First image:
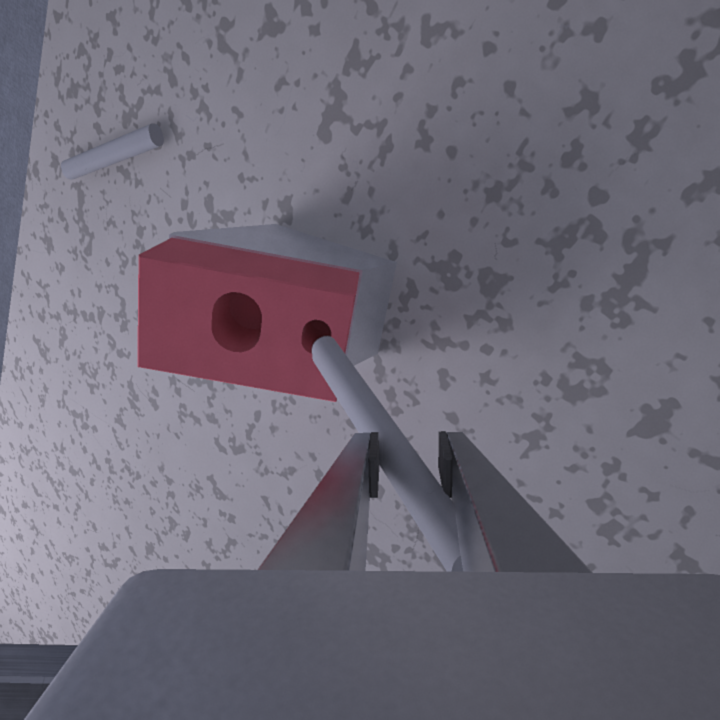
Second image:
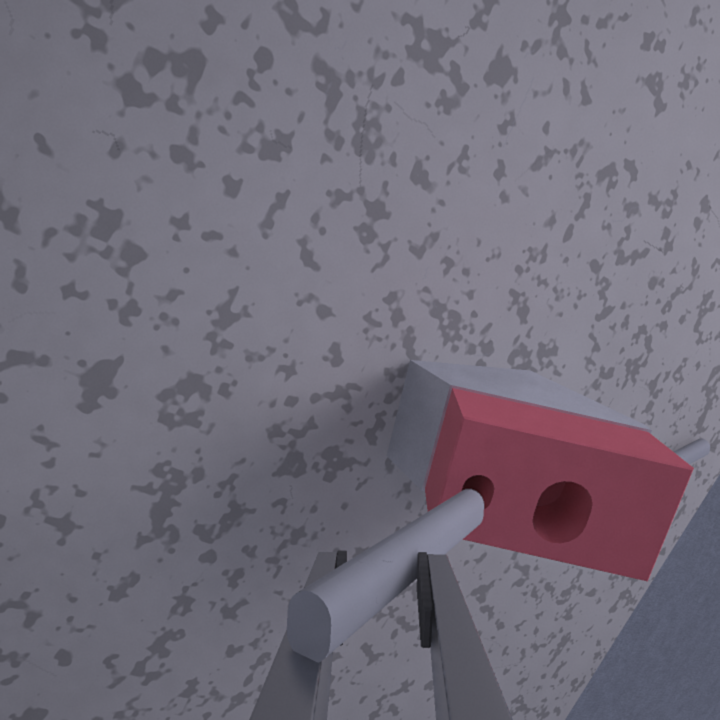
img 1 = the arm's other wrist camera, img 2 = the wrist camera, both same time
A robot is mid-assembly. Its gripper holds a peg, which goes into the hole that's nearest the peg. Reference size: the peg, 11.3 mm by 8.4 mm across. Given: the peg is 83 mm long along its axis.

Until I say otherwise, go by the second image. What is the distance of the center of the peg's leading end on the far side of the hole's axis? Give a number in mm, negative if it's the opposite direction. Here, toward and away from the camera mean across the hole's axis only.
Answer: -2

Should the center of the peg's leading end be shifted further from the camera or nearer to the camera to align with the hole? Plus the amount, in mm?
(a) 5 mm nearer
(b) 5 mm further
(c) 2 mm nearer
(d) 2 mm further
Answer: d

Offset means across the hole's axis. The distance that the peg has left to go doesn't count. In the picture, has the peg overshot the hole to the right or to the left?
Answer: It has overshot to the left.

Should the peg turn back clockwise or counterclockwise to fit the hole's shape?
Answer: clockwise

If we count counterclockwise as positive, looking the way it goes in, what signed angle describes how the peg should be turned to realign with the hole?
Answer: -13°

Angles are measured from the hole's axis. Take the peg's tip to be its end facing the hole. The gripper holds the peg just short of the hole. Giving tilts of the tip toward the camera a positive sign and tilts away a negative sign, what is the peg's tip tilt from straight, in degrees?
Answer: -22°
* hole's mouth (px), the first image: (316, 337)
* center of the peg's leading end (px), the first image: (324, 351)
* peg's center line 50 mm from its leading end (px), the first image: (395, 455)
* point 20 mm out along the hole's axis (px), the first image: (308, 360)
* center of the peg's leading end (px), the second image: (469, 508)
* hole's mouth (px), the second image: (477, 493)
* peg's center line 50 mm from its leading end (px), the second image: (397, 561)
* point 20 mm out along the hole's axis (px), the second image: (488, 528)
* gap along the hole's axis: 11 mm
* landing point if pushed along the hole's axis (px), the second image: (464, 491)
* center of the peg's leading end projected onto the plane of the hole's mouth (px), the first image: (327, 339)

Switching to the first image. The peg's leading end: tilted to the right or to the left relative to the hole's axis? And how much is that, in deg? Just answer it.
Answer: left, 29°
